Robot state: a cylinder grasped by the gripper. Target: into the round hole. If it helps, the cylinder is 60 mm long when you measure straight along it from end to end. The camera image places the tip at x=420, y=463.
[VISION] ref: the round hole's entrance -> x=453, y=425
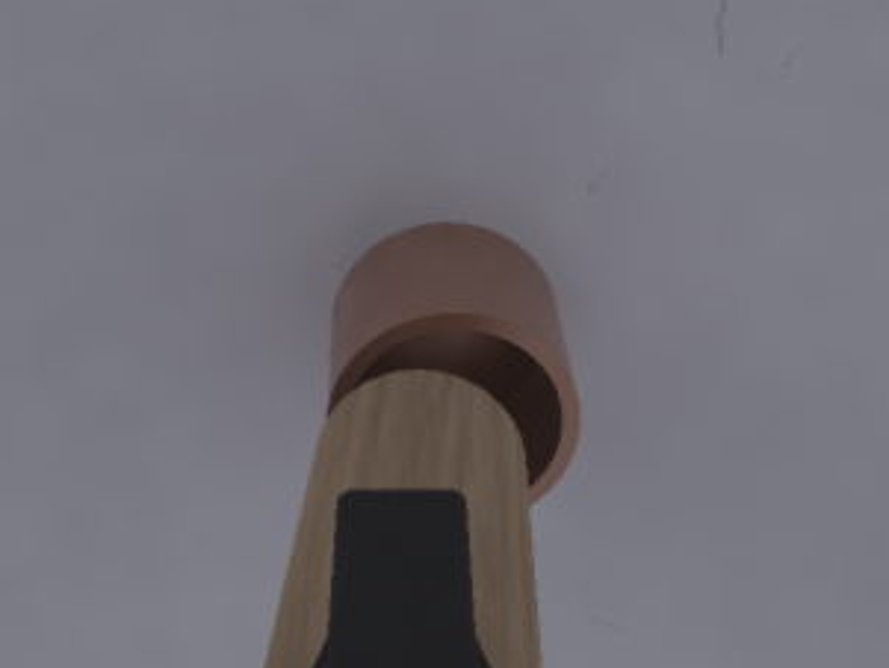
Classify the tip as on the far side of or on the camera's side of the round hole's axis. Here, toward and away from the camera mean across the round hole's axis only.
far side
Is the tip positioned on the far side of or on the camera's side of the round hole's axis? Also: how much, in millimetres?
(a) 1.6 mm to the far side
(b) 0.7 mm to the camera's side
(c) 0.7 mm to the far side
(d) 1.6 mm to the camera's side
a
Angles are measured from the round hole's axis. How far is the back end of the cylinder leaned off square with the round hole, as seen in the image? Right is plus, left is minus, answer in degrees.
-2.8°
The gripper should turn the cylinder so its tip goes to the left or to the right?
So the tip goes to the left.
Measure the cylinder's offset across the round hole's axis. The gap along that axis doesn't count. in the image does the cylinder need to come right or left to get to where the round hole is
right
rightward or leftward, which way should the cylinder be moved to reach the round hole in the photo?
rightward
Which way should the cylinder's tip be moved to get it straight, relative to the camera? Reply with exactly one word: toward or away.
toward
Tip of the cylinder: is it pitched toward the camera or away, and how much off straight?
Away, 9.0°
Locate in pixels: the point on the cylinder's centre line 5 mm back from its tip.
x=418, y=483
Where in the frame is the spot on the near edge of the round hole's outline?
x=447, y=329
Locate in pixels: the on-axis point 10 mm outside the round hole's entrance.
x=458, y=477
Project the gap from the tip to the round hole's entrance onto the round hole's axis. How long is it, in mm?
4.4 mm
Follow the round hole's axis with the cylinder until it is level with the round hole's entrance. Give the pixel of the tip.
x=419, y=440
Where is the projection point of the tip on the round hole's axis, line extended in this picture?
x=455, y=447
